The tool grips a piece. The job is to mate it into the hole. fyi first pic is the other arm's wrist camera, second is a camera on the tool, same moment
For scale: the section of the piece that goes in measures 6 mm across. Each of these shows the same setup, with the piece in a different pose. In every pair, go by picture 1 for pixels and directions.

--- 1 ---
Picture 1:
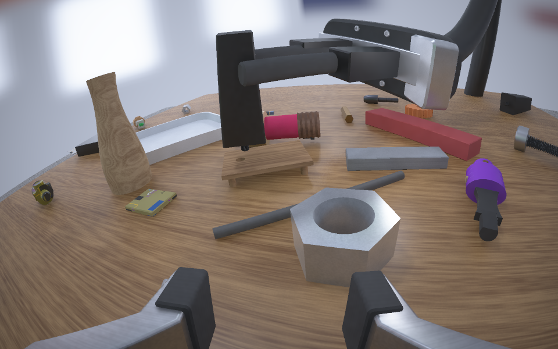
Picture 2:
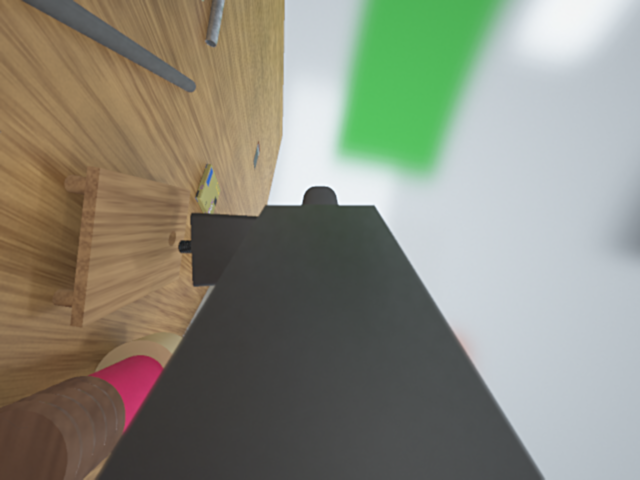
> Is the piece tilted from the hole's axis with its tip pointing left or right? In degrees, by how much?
3° left
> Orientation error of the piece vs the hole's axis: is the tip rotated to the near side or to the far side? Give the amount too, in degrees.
10° to the far side
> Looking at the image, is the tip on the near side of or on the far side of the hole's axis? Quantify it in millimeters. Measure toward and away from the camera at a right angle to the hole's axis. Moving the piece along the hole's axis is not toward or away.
1.9 mm to the far side

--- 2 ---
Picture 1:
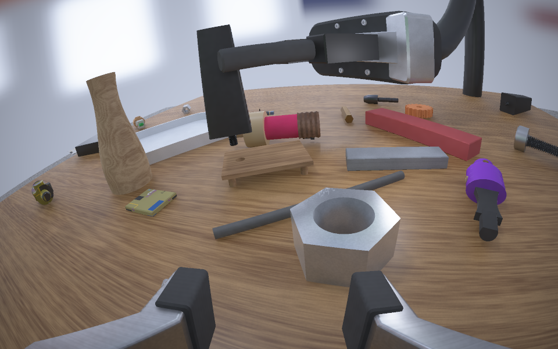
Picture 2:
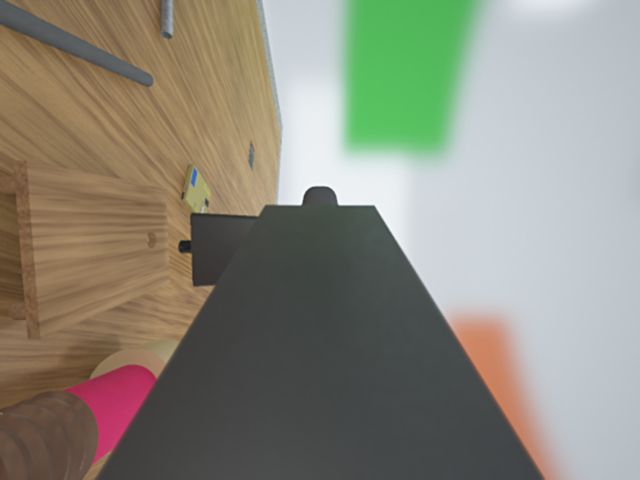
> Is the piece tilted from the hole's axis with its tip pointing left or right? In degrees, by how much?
0°
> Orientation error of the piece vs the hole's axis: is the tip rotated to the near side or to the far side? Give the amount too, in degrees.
0°
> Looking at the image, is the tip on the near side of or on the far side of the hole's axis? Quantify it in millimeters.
3.3 mm to the far side
